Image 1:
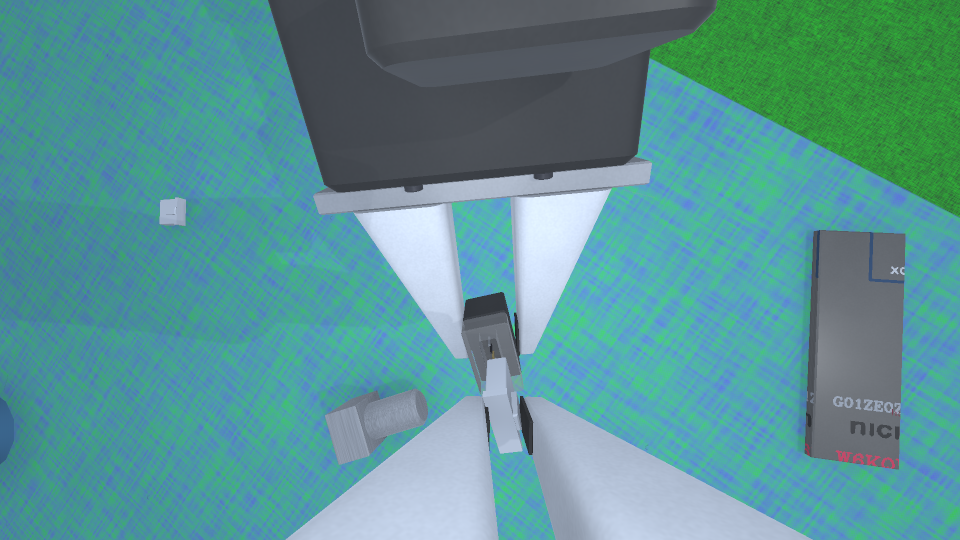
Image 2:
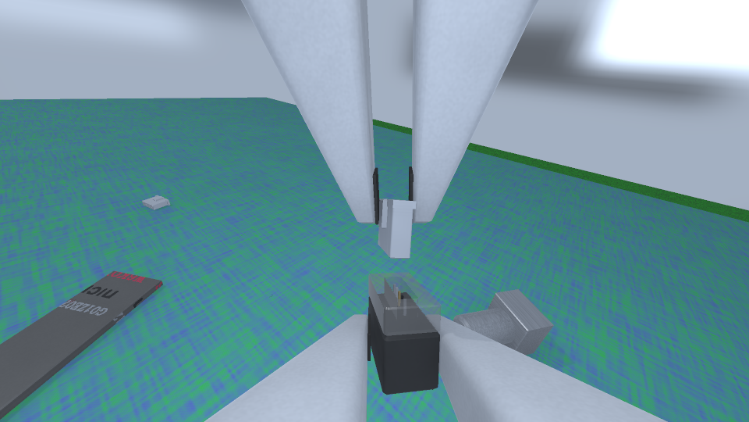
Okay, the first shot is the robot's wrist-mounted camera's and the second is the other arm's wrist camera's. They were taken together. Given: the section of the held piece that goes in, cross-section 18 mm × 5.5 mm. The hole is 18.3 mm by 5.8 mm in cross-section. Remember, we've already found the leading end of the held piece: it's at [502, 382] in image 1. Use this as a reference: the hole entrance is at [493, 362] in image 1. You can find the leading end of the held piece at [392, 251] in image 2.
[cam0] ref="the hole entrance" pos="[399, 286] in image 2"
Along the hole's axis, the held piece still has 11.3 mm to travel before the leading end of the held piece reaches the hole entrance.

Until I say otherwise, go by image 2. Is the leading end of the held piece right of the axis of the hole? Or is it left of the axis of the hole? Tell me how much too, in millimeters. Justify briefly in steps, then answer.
Leading end at [392, 251], hole at [399, 286]
Gap along the axis ≈ 11.3 mm
Pushed straight in, it lands at [391, 288]
Its miss has a component of 8.1 px left
Scale that way ≈ 3.32 px/mm
Offset = 8.1 / 3.32 = 2.4 mm
=> left, 2.4 mm
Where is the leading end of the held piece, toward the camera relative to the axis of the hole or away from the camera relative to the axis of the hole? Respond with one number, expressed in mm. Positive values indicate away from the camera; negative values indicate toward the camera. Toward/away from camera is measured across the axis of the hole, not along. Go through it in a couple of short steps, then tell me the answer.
Image 2: leading end at [392, 251], hole at [399, 286]
Image 1: leading end at [502, 382], hole at [493, 362]
Let g be the gap along the axis, d the offset away from image 2's camera, and s the offset to the right in image 2
s ≈ -2.4 mm
In image 2 it looks 10.0 mm out along the axis: 0.94 g + 0.35 d + 0.01 s = 10.0
In image 1 it looks 5.6 mm out along the axis: 0.61 g + 0.79 d - 0.05 s = 5.6
Solving: g = 11.3 mm, d = -1.8 mm
=> -1.8
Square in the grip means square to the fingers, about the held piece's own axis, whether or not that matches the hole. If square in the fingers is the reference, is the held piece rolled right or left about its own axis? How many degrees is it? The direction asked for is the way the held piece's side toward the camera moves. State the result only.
right, 15 deg
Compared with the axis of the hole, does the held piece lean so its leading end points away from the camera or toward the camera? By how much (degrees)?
toward, 1 deg
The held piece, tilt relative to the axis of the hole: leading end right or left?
left
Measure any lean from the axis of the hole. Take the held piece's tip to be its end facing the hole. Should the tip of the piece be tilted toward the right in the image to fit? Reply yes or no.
yes
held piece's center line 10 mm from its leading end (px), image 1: [503, 409]
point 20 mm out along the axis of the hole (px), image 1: [495, 409]
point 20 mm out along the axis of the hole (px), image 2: [400, 221]
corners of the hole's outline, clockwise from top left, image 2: [383, 277], [400, 276], [418, 298], [398, 299]
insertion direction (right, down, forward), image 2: [-0.01, 1.00, 0.08]
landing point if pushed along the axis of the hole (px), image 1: [501, 358]
